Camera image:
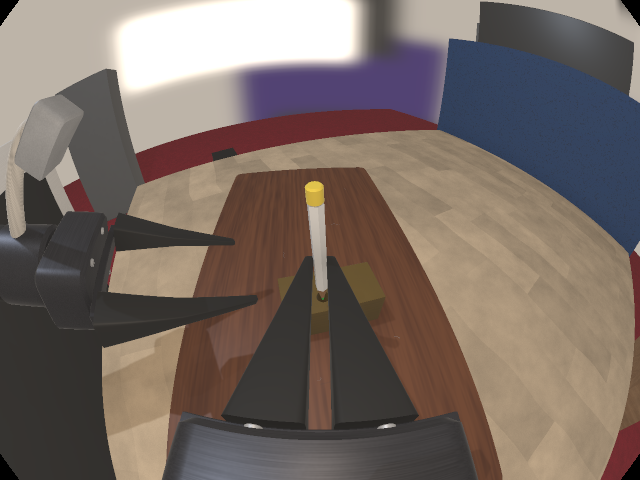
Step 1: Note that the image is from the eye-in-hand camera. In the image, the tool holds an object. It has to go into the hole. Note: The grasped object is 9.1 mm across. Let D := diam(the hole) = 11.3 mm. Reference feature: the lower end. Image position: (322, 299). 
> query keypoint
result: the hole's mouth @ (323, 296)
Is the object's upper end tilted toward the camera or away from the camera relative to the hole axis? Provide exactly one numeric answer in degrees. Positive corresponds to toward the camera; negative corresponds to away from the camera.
4

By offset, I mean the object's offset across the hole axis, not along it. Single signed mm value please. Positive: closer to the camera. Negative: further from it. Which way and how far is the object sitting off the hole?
8.8

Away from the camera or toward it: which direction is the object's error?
Toward the camera.

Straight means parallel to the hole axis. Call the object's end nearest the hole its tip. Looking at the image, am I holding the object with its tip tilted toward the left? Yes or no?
No

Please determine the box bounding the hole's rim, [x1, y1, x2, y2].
[316, 291, 329, 302]

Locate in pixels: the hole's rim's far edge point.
(323, 291)

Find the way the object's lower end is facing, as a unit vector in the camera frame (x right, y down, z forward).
[0.05, 0.71, 0.71]

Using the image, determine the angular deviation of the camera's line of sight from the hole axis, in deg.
36 degrees
